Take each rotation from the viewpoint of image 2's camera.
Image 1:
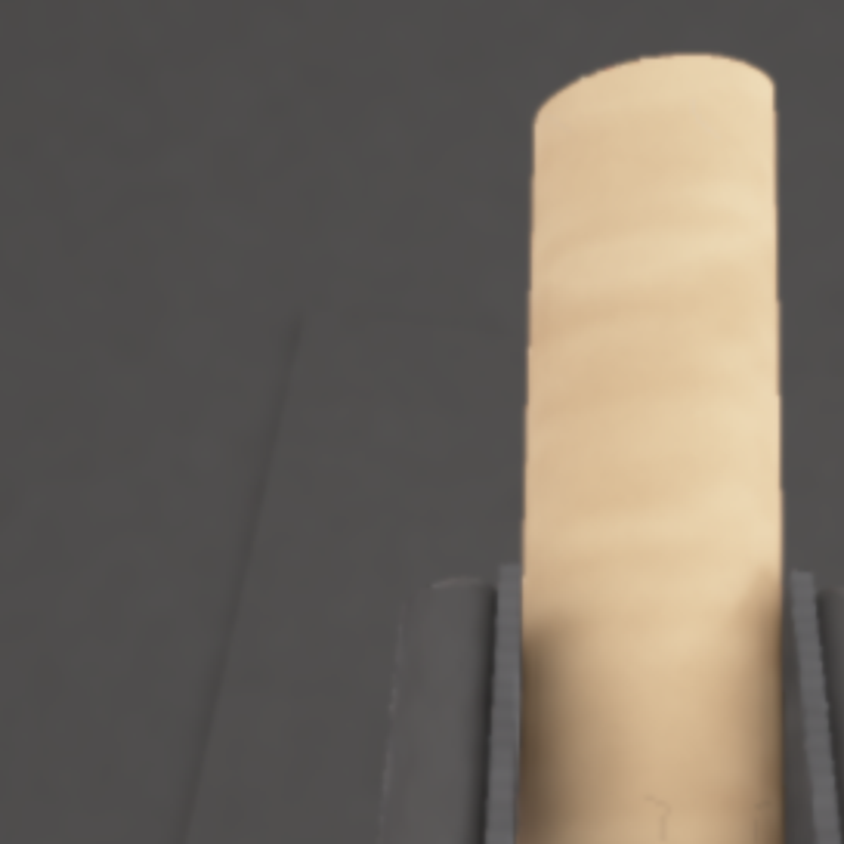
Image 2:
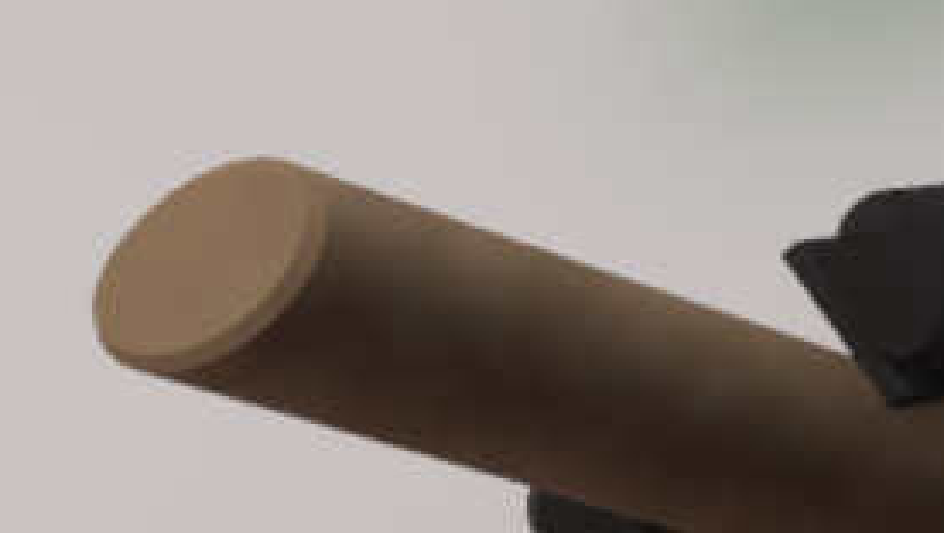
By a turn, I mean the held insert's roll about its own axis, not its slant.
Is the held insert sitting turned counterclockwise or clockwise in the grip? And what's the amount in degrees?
Clockwise, 22 deg
